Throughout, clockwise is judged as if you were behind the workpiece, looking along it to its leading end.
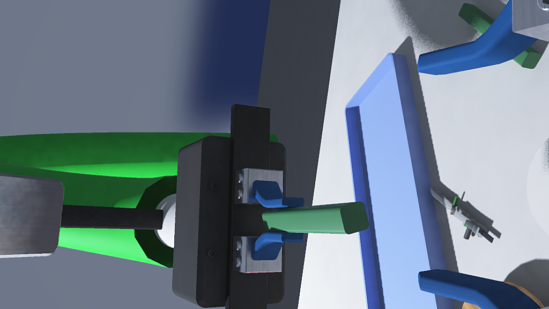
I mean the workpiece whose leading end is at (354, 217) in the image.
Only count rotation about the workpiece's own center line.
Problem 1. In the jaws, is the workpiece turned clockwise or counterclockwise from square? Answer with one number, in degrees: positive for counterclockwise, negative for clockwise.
-15

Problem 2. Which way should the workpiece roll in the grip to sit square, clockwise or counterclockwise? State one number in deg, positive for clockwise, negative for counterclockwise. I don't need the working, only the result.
-15
